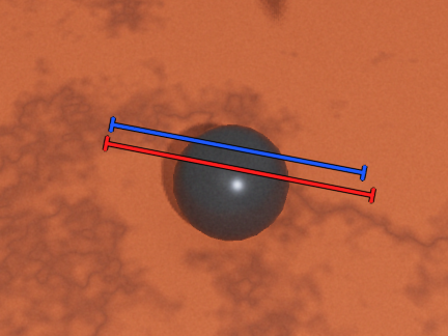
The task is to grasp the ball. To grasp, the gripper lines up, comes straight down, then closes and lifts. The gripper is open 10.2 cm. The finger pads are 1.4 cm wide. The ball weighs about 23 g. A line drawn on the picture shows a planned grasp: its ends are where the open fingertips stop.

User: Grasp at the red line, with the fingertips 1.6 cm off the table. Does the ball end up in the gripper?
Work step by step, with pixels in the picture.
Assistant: Open fingertips: (106, 143) and (372, 195)
Way in: clear.
The fingers overlap it by 2.6 cm from their tips.
Width at the pads: 4.1 cm
Once gripped, the pads press on it about 10° from head-on.
Weight: about 23 g
Center of mass: (231, 182), 0.9 cm horizontally from the middle of where it's gripped
The pads can hold that.
Answer: Yes
